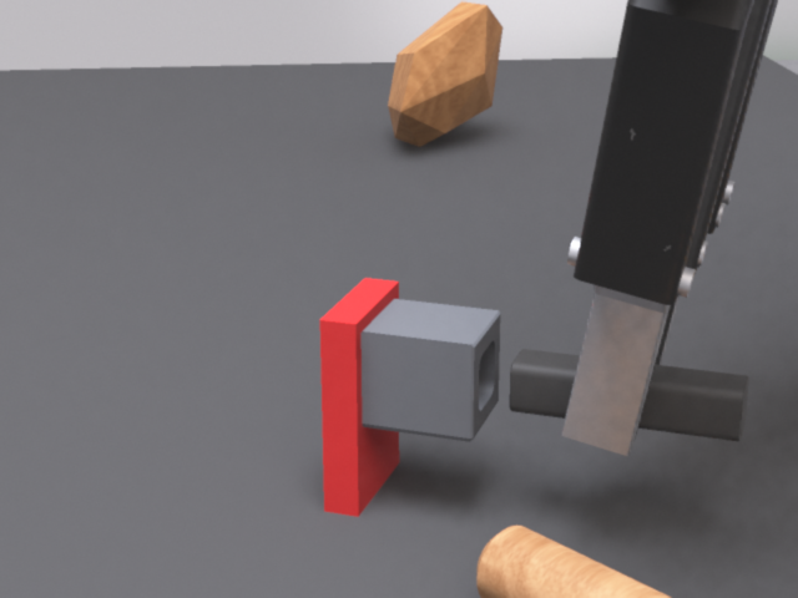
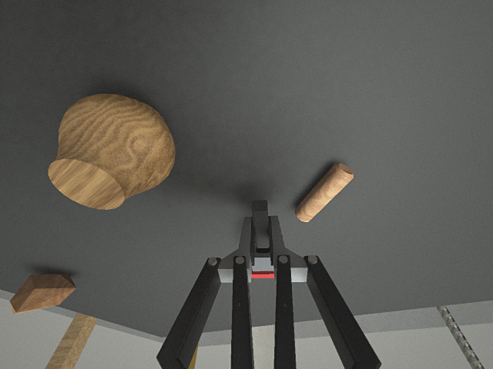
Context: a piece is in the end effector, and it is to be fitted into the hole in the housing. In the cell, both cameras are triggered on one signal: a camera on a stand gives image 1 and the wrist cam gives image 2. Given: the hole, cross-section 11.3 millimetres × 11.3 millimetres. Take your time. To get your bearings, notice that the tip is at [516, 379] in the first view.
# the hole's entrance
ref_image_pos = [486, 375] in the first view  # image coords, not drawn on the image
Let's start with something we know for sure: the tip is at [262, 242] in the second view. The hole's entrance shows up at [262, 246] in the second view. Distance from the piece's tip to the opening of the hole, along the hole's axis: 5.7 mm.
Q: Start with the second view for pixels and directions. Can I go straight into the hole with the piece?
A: Yes. It's lined up and straight, so push it straight in.

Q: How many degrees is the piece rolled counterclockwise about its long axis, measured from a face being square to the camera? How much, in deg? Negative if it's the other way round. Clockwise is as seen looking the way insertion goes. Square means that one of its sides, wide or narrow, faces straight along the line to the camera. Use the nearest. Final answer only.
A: -3
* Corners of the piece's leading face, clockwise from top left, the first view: [523, 345], [522, 393], [508, 414], [509, 364]
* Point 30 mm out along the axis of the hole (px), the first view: [647, 395]
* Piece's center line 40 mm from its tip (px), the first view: [735, 407]
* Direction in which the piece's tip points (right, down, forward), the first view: [-0.95, -0.11, 0.30]
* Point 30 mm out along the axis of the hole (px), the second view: [260, 222]
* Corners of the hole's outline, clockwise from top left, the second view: [255, 240], [269, 240], [270, 253], [255, 253]
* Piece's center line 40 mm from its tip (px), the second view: [259, 207]
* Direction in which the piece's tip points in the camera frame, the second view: [0.10, 0.73, 0.68]
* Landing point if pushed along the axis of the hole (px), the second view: [263, 246]
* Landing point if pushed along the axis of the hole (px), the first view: [486, 375]
